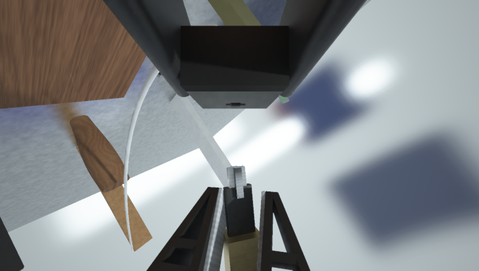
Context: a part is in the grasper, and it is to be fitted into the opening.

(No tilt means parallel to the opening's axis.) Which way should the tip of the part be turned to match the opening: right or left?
Right
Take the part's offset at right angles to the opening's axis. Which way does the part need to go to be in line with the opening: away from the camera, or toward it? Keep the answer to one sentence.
It needs to go away from the camera.
